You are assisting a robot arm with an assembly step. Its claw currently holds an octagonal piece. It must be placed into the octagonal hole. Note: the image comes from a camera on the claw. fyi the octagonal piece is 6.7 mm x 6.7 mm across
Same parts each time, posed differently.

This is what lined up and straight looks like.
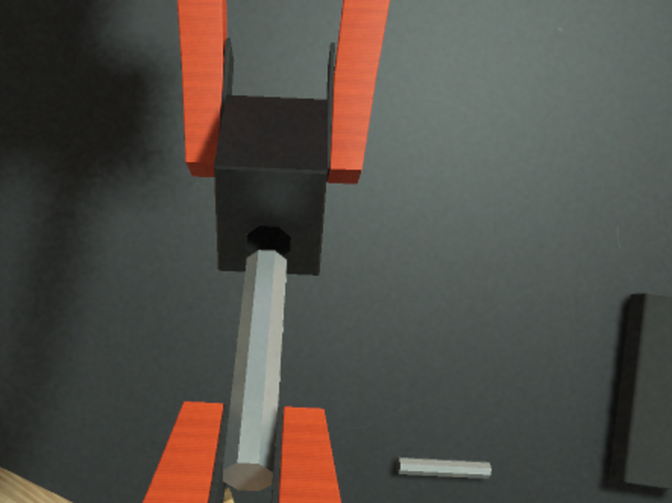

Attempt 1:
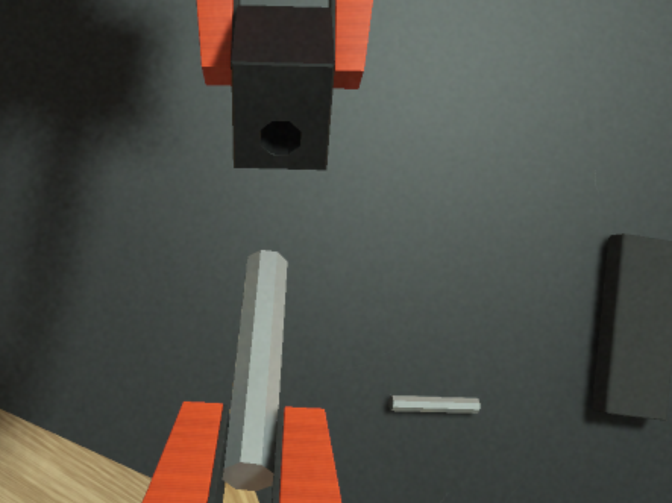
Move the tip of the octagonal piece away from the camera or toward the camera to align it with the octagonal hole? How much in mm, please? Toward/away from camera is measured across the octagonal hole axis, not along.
toward, 5.8 mm
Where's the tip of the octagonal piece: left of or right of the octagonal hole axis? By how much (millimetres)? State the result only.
left, 1.8 mm
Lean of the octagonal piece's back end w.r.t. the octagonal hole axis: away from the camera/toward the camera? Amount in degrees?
toward, 1°
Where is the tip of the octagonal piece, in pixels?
(266, 265)
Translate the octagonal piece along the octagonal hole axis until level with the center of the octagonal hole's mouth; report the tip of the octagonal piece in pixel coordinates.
(270, 162)
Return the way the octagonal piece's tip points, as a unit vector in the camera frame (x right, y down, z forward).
[0.05, -0.67, 0.74]

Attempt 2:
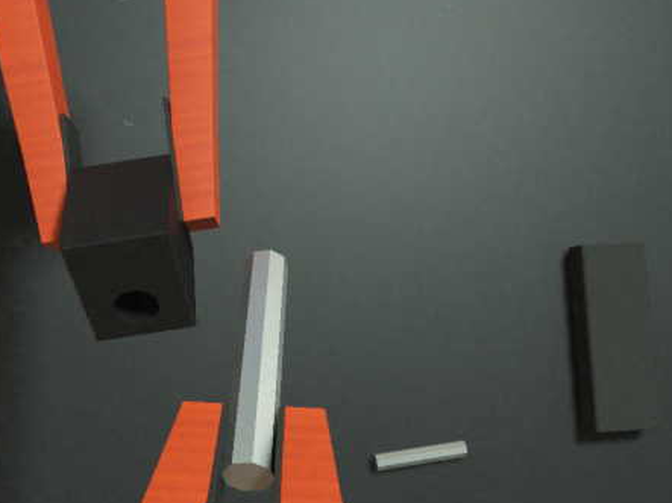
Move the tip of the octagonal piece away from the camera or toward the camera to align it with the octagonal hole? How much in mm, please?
away, 10.0 mm
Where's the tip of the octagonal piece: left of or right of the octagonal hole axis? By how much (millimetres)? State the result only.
right, 22.6 mm
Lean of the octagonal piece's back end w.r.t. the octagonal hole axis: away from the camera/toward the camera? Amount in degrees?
away, 1°
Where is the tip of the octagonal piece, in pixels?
(266, 265)
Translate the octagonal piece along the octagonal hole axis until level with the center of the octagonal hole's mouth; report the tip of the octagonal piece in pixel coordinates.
(265, 259)
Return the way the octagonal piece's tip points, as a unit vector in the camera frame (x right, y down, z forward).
[0.05, -0.67, 0.74]

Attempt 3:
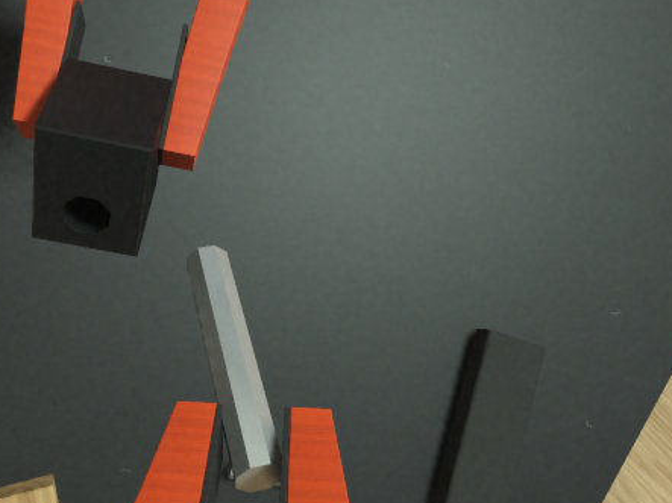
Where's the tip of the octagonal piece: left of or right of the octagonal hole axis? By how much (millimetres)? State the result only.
right, 21.1 mm
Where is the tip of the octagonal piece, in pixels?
(206, 260)
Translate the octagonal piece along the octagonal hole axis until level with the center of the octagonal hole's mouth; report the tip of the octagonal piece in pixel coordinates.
(210, 240)
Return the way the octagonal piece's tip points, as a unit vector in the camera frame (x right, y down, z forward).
[-0.24, -0.70, 0.67]

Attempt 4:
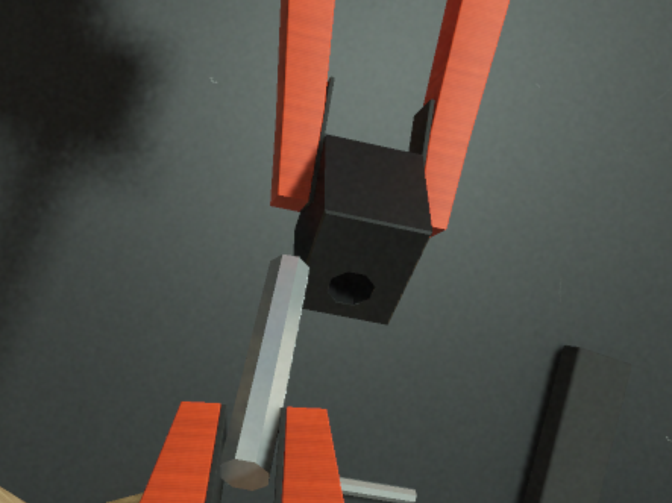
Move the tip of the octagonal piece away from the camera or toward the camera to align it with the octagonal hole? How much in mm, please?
away, 5.9 mm
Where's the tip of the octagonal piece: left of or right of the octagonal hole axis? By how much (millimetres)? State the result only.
left, 10.7 mm
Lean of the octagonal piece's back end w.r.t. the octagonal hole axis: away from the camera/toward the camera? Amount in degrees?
toward, 2°
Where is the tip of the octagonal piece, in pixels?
(289, 270)
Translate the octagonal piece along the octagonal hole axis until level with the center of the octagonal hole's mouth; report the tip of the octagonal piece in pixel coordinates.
(289, 263)
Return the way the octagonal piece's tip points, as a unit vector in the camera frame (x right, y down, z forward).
[0.15, -0.64, 0.75]

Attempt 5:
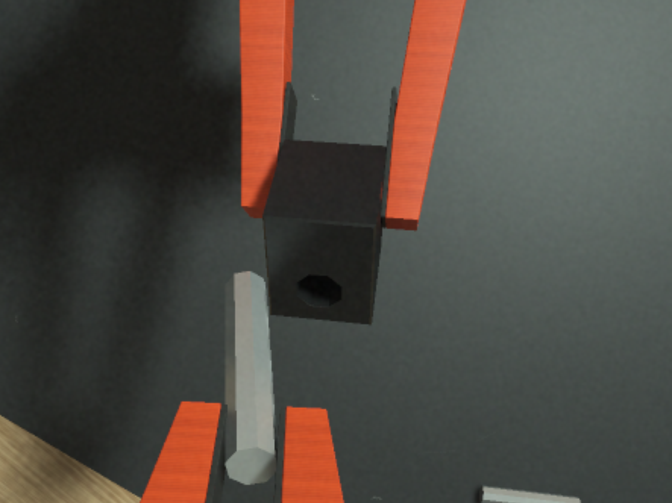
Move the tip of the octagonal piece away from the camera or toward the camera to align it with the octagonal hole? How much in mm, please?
toward, 2.1 mm
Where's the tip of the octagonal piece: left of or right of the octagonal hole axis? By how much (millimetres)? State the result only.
left, 12.5 mm
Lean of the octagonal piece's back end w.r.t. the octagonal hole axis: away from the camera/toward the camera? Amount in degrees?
toward, 13°
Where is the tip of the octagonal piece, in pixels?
(245, 287)
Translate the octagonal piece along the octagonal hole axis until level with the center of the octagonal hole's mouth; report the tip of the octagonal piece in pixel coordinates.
(247, 283)
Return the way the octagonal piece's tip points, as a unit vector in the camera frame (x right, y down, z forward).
[-0.06, -0.53, 0.85]

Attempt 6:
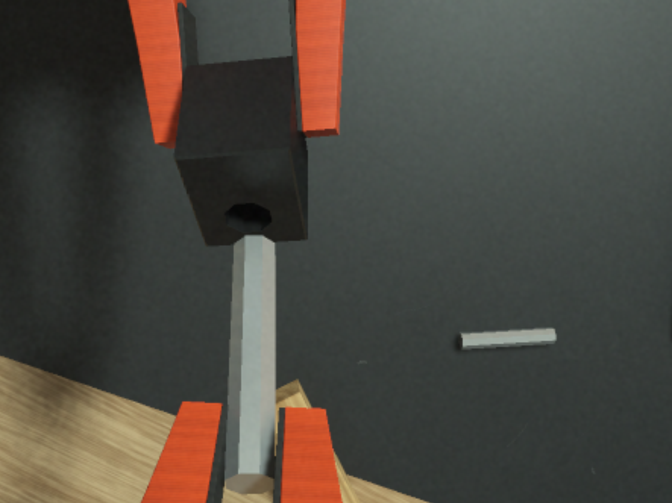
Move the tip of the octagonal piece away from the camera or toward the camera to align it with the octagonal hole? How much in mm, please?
away, 0.4 mm
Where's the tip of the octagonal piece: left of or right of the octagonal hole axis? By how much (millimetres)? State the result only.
right, 1.4 mm
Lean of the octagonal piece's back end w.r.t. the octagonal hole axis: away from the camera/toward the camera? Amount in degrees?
toward, 3°
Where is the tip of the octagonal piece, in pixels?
(254, 248)
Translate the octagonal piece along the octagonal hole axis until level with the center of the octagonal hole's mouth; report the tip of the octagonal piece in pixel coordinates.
(256, 217)
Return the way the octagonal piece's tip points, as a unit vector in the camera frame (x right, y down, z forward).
[-0.01, -0.77, 0.64]

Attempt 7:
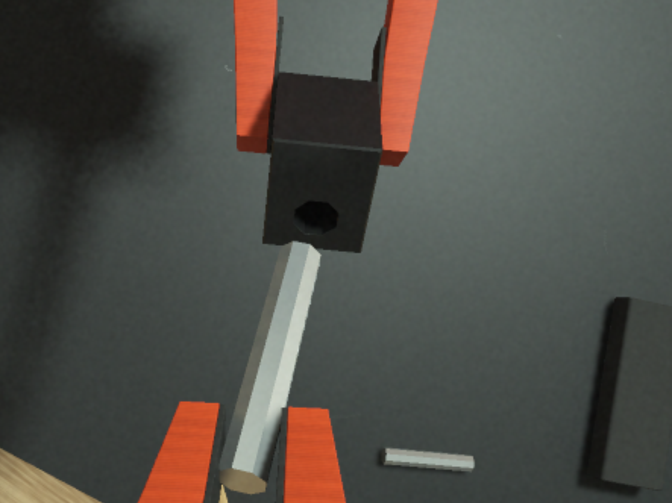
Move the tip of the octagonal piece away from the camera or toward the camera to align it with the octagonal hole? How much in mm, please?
away, 2.0 mm
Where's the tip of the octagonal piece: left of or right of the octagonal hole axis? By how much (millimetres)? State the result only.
left, 2.5 mm
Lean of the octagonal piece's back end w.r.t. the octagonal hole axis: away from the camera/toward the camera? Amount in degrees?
away, 6°
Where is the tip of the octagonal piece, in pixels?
(300, 255)
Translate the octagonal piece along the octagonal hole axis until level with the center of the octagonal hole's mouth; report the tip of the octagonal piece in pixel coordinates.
(302, 209)
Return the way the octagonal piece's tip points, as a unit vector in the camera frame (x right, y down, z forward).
[0.21, -0.73, 0.65]
